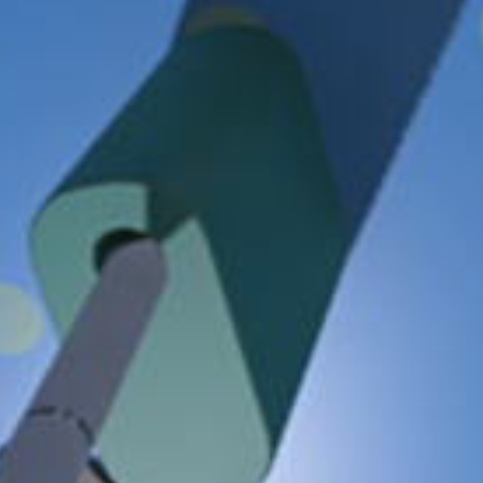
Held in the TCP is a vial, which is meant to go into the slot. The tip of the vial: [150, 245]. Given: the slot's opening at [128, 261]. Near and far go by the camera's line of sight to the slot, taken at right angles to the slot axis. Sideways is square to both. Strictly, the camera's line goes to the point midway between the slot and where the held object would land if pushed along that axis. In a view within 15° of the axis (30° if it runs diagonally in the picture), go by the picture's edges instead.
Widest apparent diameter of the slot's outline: 76 px
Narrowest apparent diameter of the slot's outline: 64 px
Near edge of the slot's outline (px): [146, 233]

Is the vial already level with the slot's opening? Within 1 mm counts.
Yes
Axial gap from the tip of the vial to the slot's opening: 0.3 mm
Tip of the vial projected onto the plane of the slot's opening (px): [150, 244]

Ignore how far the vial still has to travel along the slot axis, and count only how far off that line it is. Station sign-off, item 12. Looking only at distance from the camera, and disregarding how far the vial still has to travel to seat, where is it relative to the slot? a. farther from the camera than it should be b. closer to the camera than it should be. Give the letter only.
b

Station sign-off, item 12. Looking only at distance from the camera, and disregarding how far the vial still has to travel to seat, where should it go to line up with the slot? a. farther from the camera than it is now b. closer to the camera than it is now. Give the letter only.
a

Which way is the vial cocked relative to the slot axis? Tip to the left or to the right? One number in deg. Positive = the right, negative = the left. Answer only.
-3

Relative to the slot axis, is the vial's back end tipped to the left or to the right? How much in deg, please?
Right, 3°

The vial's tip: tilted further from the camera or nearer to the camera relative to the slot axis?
Further
